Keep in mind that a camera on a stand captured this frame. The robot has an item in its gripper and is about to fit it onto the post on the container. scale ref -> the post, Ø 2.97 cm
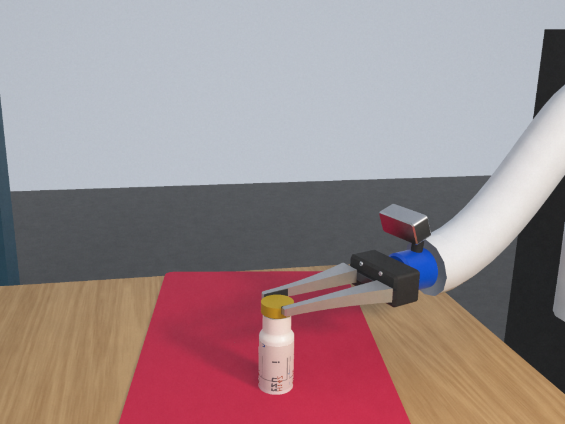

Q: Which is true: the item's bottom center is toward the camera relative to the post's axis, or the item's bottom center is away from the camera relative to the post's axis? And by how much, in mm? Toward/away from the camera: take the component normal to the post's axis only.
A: Can't tell exactly from this view: somewhere between 6 mm toward and 4 mm away. A closer look or another angle would help.
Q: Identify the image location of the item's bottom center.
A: (277, 311)
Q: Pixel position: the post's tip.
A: (277, 313)
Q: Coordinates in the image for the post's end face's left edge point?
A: (263, 312)
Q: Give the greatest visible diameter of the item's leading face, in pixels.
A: 33
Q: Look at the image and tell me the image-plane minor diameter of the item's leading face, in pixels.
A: 14
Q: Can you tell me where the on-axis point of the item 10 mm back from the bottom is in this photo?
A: (277, 302)
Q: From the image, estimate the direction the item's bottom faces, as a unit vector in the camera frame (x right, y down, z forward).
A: [-0.01, 0.96, 0.28]
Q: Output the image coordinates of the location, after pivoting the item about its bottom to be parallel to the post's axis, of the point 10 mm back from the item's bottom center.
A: (277, 302)
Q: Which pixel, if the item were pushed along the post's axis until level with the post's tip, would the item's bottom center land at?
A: (277, 313)
